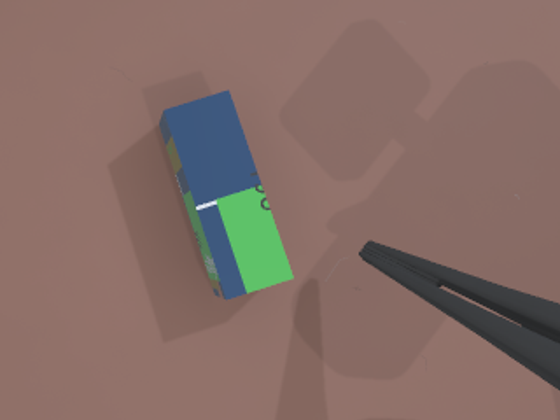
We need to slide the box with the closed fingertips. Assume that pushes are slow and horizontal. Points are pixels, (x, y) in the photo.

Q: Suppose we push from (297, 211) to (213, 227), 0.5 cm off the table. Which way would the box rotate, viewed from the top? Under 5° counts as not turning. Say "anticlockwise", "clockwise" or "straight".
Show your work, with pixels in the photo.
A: In the photo, it goes mostly left.
The center of mass is at (221, 195). Projected to the push's height, it's at (217, 197).
The push's line passes below the center of mass.
Pushing left, below the center of mass, turns it clockwise.
Answer: clockwise
